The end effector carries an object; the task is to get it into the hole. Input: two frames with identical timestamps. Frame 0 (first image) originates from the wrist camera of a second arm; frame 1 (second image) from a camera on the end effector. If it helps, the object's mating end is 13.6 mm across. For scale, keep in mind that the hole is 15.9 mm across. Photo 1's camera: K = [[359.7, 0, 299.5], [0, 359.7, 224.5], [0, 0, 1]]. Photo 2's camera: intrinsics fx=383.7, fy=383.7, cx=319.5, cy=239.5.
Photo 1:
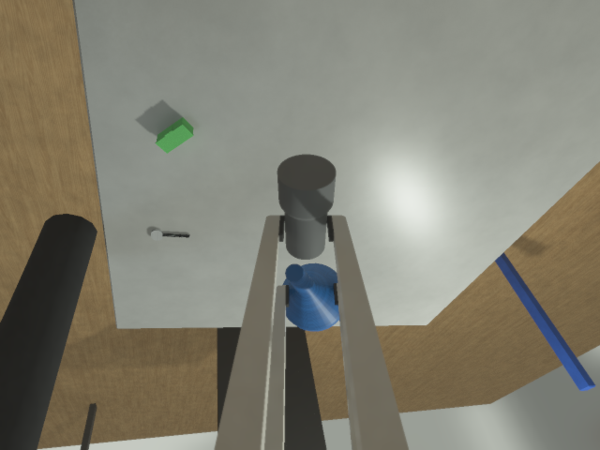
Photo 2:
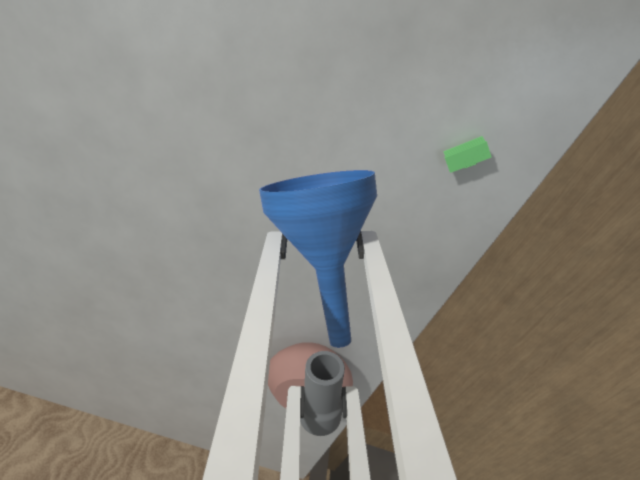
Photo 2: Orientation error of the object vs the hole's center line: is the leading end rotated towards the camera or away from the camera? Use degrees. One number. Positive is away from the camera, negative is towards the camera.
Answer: -20

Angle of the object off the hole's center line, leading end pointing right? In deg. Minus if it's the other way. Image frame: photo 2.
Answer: 14

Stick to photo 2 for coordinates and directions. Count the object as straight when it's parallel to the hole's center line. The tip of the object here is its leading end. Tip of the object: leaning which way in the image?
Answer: Right

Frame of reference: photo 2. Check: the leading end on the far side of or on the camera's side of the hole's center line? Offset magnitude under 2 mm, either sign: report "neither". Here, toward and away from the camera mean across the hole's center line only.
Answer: neither

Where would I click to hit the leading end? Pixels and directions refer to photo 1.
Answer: [294, 272]

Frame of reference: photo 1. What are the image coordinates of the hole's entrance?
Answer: [305, 244]

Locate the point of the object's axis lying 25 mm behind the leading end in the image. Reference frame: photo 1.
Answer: [301, 282]

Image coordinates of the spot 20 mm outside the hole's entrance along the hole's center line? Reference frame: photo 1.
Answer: [305, 267]

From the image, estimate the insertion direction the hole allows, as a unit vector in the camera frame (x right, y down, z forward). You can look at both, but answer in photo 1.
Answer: [0.00, -0.70, -0.72]

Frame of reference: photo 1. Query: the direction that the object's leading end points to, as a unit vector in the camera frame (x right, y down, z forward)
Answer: [-0.18, -0.37, -0.91]

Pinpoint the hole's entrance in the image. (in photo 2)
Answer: [325, 367]

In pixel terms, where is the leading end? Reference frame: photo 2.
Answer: [340, 341]

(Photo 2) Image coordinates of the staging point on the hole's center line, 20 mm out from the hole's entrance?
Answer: [327, 343]

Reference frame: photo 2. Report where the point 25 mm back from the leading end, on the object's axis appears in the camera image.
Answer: [333, 295]

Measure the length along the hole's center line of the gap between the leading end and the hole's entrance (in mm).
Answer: 23.2

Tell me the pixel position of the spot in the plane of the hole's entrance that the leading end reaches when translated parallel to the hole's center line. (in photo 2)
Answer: [336, 369]

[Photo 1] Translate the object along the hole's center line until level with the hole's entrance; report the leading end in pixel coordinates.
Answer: [293, 246]

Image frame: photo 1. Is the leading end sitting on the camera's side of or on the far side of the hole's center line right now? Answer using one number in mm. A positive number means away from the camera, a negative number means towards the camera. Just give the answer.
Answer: -1.2
